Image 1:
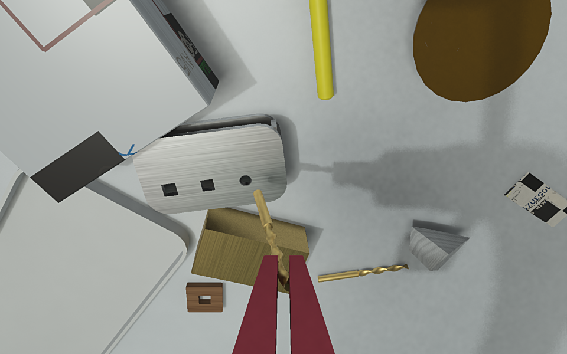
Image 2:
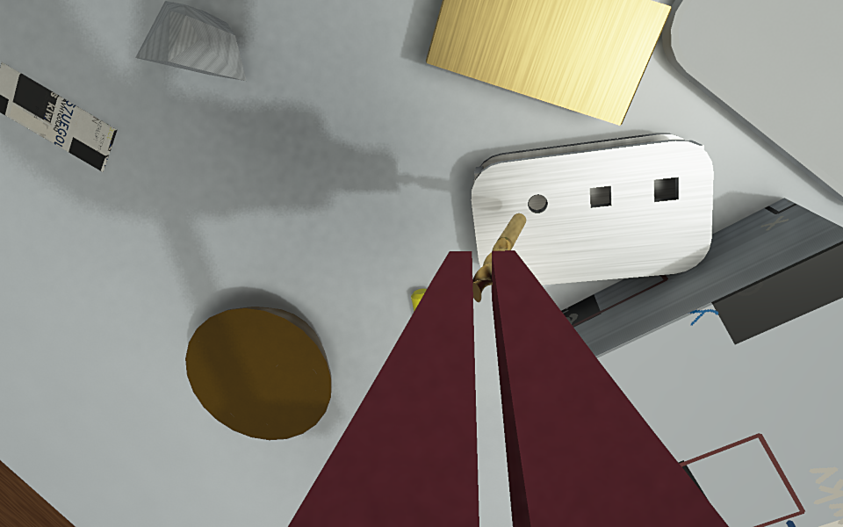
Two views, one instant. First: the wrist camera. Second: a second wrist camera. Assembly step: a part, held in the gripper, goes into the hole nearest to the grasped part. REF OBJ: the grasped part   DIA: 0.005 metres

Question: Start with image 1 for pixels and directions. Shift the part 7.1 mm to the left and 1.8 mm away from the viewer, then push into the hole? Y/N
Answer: No. Swing the part's tail end 10.0 degrees to the left, pivoting on its leading end. Then make that move, and slide it straight in.
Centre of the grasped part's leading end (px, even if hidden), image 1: [257, 192]
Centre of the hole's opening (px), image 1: [245, 180]
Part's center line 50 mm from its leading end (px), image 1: [277, 254]
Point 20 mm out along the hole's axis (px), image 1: [244, 198]
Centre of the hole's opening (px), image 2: [537, 203]
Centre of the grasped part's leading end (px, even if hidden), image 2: [519, 219]
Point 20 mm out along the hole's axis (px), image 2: [541, 219]
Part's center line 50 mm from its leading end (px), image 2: [492, 265]
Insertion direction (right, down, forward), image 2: [0.14, -0.35, 0.93]
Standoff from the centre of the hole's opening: 16.7 mm
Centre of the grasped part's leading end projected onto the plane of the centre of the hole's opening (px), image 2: [517, 207]
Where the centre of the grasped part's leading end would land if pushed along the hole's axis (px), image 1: [257, 178]
